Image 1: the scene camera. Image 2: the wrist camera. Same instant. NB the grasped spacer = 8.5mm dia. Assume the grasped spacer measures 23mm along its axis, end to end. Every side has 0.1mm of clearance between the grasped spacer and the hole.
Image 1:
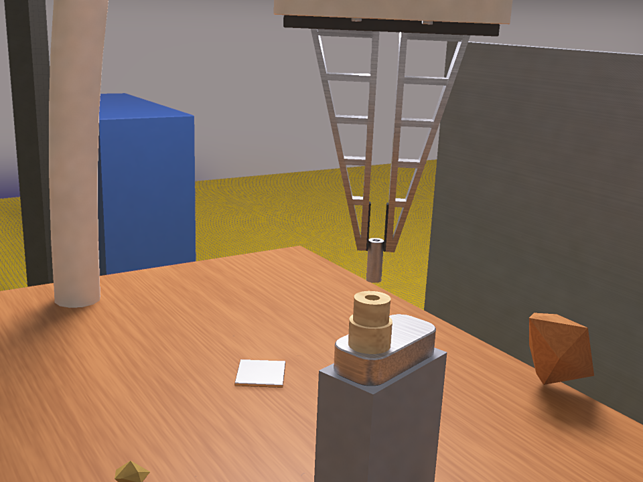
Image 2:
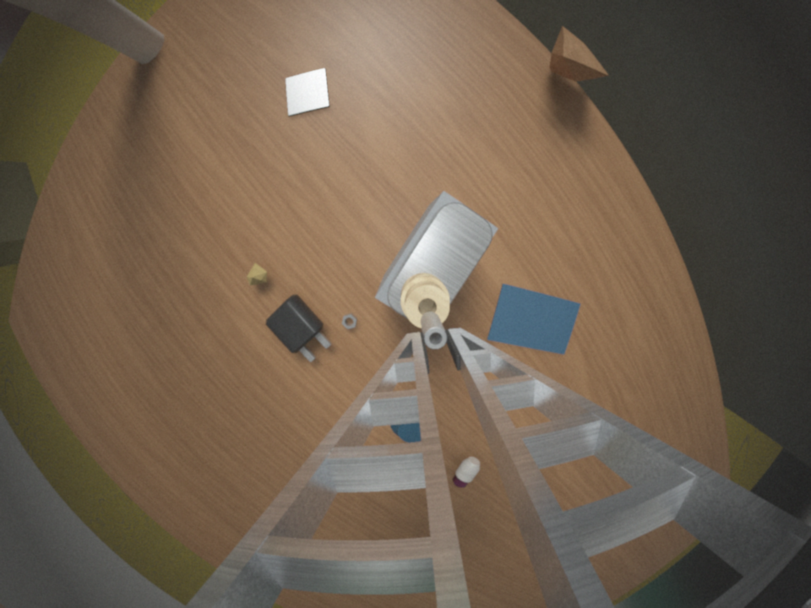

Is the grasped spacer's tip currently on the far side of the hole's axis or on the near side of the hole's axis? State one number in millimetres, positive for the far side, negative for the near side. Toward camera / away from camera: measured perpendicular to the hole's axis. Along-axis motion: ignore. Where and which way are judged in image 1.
-3.4

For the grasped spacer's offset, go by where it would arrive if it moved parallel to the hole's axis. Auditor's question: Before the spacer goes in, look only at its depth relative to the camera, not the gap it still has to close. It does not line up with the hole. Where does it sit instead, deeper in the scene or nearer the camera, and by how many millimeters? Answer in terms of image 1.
Nearer the camera, 3.4 mm

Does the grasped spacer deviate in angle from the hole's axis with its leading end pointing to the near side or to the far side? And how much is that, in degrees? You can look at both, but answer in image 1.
0°

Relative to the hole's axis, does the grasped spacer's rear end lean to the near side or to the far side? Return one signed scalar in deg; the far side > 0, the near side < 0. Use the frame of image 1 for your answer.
0
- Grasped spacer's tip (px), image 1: (373, 280)
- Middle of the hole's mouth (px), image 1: (372, 297)
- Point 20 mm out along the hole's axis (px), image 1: (374, 264)
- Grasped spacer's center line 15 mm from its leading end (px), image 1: (375, 254)
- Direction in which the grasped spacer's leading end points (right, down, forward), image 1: [-0.04, 0.96, 0.29]
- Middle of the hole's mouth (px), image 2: (427, 307)
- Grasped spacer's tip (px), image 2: (430, 321)
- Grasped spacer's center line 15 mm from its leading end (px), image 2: (433, 331)
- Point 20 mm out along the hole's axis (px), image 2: (431, 318)
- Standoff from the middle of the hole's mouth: 11.7 mm
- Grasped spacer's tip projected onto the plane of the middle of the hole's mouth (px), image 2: (428, 314)
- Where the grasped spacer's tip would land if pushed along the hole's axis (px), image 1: (372, 299)
